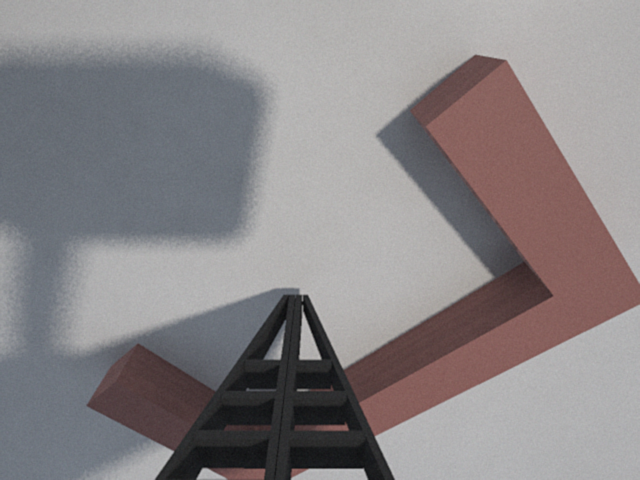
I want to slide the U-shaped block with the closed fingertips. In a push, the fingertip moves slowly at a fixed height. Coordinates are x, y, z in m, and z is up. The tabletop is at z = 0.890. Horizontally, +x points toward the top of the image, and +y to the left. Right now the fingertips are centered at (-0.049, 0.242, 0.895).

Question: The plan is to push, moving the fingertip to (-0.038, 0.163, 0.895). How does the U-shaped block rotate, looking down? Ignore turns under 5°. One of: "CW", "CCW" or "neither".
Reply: CW

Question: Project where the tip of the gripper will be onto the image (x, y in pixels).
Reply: (607, 269)

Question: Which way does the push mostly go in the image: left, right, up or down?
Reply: right
